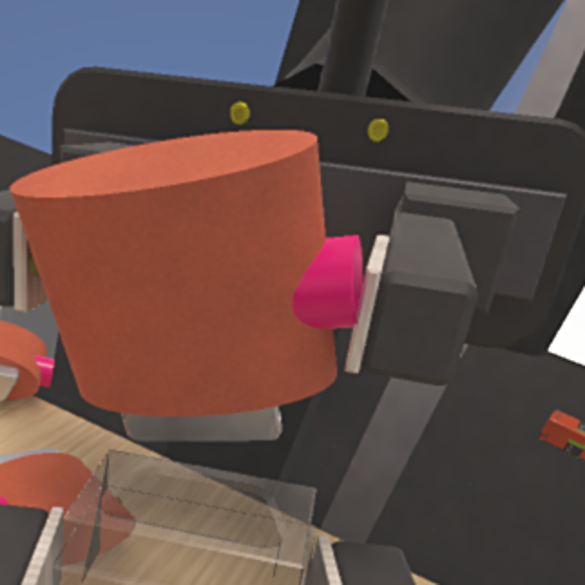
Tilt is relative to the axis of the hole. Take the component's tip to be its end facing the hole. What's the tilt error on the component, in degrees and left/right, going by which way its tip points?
16° right

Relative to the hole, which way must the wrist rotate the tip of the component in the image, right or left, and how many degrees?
Left, 16 degrees

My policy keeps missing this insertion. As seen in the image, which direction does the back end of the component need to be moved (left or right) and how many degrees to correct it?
Right, 16 degrees

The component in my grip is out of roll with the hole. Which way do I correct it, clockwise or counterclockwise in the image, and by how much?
Counterclockwise, by 3°.

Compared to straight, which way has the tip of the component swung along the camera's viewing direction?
Away from the camera

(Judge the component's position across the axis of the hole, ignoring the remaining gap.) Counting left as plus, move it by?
1 mm

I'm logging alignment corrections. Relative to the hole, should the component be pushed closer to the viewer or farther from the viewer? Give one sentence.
It should be pushed closer to the viewer.

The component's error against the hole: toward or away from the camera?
Away
